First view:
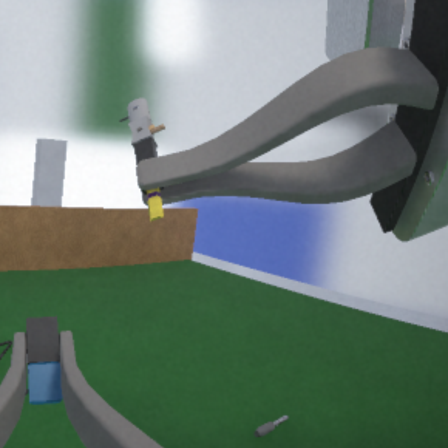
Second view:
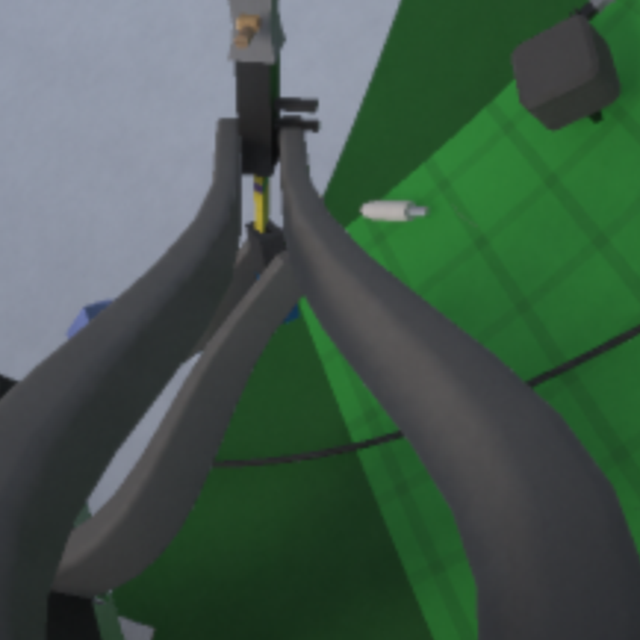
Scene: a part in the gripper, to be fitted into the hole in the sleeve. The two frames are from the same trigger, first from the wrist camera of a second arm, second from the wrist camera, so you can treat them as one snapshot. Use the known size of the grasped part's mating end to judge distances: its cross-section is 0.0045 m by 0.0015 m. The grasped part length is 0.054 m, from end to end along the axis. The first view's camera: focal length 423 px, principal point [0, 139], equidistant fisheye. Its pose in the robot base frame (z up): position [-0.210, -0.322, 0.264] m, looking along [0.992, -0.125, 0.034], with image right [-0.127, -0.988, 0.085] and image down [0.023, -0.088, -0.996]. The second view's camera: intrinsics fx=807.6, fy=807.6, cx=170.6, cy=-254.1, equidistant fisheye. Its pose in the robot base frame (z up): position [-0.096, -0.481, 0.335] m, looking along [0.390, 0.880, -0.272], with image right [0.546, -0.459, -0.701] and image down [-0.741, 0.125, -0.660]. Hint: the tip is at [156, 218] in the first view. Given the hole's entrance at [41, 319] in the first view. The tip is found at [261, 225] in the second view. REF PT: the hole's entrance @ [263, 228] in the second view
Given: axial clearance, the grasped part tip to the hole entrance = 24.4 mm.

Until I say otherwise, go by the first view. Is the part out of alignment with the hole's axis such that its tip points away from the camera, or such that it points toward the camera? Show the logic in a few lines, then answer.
Tip at [156, 218]
50 mm back along its center line: [138, 109]
If it were straight, that would be at [123, 98]
The difference has a component of 12.4 px away from the camera
At about 1.86 px/mm, that's 12.4 / 1.86 = 6.7 mm
Its back end leans asin(6.7 / 50) = 8° that way, so its tip points toward the camera
Answer: Toward

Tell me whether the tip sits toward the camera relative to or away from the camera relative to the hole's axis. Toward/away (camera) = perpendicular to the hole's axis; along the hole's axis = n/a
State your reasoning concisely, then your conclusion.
The first view: tip at [156, 218], hole at [41, 319]
The second view: tip at [261, 225], hole at [263, 228]
Let g be the gap along the axis, d the offset away from the first view's camera, and s the offset to the right in the first view
s ≈ 36.5 mm
In the first view it looks 25.8 mm out along the axis: 0.96 g - 0.27 d + 0.04 s = 25.8
In the second view it looks -0.2 mm across the axis (right is positive): 1.0 d + 0.07 s = -0.2
Solving: g = 24.6 mm, d = -2.8 mm
Answer: Toward

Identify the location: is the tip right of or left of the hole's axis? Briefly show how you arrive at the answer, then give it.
Tip at [156, 218], hole at [41, 319]
Gap along the axis ≈ 24.4 mm
Pushed straight in, it lands at [173, 296]
Its miss has a component of 134.9 px right
Scale that way ≈ 3.69 px/mm
Offset = 134.9 / 3.69 = 36.6 mm
Answer: Right

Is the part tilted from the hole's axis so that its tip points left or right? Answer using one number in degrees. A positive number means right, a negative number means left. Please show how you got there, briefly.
Tip at [156, 218]
50 mm back along its center line: [138, 109]
If it were straight, that would be at [123, 98]
The difference has a component of 13.9 px right
At about 2.64 px/mm, that's 13.9 / 2.64 = 5.3 mm
Its back end leans asin(5.3 / 50) = 6° that way, so its tip points left
Answer: -6
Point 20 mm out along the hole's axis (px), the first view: [37, 255]
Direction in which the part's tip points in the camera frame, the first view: [-0.12, 0.68, -0.72]
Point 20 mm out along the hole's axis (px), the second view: [246, 147]
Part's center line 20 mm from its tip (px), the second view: [259, 116]
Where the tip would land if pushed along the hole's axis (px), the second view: [285, 338]
